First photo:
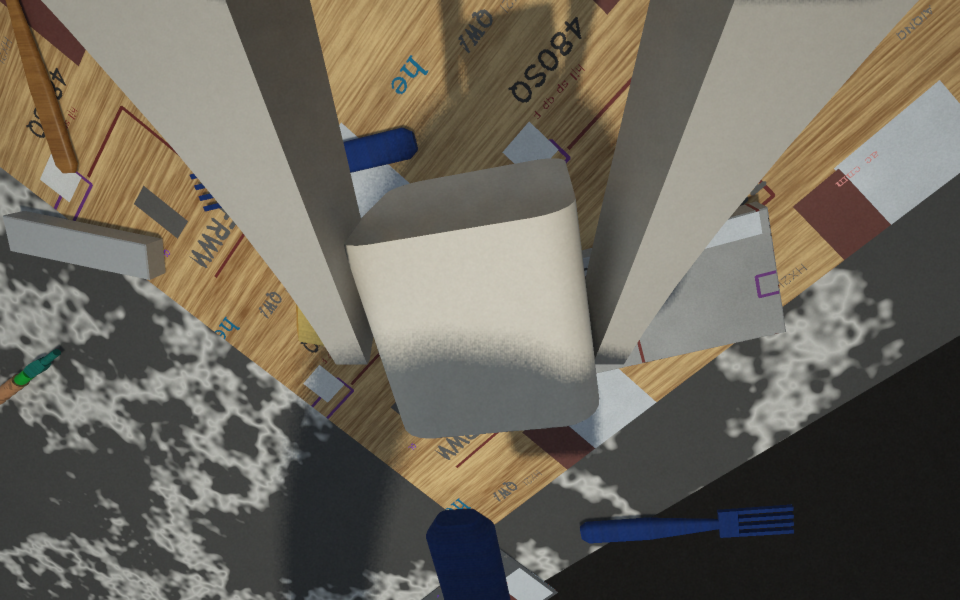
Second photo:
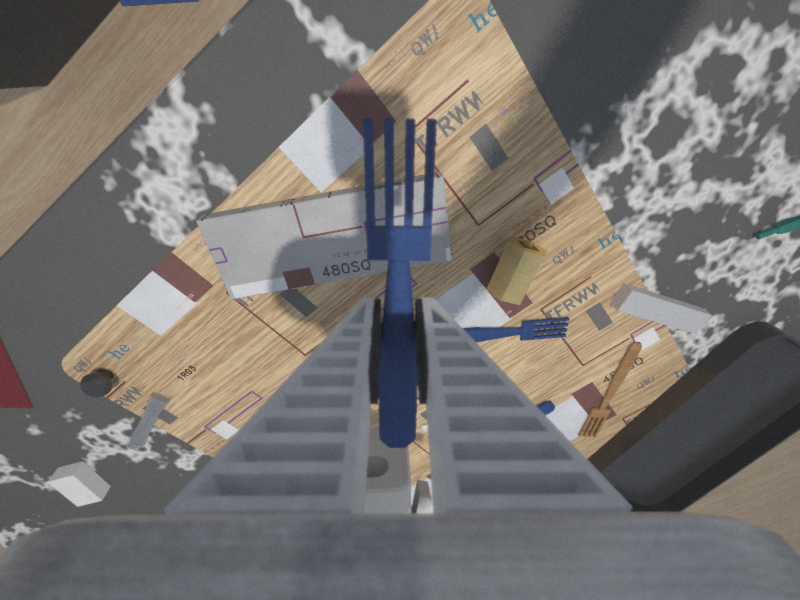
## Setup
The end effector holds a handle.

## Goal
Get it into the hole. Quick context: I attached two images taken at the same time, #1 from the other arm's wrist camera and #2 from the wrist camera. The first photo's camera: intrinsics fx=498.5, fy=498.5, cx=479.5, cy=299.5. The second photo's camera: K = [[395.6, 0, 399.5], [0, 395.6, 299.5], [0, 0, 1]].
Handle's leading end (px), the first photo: [456, 517]
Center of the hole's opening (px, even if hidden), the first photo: [507, 390]
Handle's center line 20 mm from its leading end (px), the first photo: [474, 586]
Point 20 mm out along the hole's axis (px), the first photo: [523, 468]
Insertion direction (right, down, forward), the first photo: [-0.20, -0.88, -0.43]
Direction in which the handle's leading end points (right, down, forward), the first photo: [-0.17, -0.90, -0.40]
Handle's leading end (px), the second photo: [397, 444]
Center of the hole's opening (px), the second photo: [366, 466]
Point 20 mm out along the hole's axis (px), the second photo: [364, 431]
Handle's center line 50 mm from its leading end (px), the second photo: [398, 334]
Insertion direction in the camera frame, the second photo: [0.02, 0.90, 0.43]
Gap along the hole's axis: 21.7 mm
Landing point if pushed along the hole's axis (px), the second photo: [398, 483]
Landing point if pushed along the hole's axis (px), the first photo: [429, 431]
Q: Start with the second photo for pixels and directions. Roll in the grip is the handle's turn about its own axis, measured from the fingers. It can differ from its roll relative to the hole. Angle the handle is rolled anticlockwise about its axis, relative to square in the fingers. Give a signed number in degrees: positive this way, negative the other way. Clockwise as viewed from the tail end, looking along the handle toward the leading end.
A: 0
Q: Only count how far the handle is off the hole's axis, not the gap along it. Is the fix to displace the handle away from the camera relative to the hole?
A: Yes
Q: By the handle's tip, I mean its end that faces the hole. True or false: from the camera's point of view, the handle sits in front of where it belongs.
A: True
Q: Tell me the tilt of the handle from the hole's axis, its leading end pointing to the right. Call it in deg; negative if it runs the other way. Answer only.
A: -1
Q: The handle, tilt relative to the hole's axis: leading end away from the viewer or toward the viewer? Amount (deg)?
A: Away, 2 degrees
